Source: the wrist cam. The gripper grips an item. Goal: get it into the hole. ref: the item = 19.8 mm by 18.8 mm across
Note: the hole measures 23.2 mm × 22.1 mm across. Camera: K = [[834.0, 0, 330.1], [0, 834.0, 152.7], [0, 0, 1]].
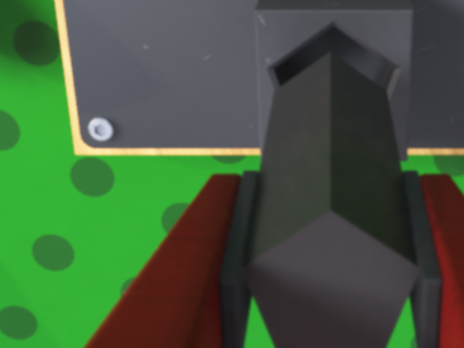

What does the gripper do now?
It's lined up and straight, so slide it straight in.
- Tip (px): (330, 108)
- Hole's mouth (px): (334, 89)
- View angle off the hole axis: 19 degrees
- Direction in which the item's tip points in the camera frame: [0.00, -0.40, 0.92]
